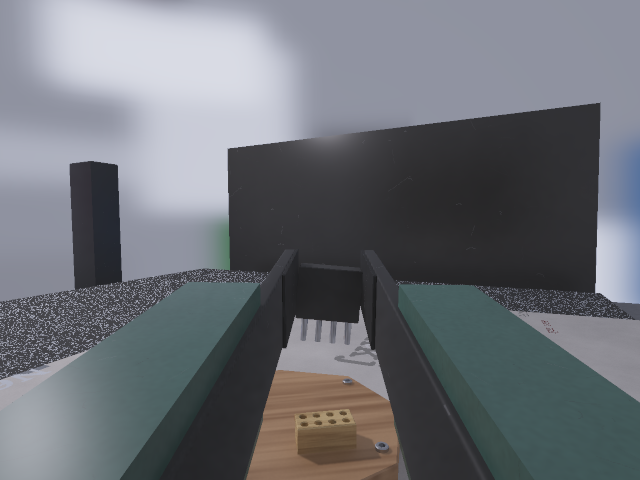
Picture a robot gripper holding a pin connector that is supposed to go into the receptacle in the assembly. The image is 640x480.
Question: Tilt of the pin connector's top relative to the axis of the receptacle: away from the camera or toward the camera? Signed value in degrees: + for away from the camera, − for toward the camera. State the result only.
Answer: 0
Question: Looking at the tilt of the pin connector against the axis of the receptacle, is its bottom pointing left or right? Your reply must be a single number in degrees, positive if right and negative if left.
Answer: -5
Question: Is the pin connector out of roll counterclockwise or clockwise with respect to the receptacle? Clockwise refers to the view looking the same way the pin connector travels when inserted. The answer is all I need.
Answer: Clockwise
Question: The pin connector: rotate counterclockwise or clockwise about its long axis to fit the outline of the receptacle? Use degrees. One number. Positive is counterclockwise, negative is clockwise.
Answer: 10
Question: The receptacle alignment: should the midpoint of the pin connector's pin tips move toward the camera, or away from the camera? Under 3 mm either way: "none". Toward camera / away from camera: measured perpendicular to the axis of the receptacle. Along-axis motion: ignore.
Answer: Away
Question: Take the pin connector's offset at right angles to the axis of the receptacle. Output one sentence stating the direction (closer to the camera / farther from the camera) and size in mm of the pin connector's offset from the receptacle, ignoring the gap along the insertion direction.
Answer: The pin connector is 4 mm closer to the camera.
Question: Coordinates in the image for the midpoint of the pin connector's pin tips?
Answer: [325, 339]
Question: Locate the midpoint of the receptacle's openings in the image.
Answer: [324, 418]
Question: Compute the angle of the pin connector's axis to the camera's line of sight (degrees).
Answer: 72°
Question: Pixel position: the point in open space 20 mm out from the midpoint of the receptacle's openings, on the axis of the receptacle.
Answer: [324, 364]
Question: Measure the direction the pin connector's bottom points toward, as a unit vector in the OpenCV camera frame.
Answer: [-0.08, 1.00, 0.05]
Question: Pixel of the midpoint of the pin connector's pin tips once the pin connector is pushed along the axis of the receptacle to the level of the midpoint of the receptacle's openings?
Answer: [325, 424]
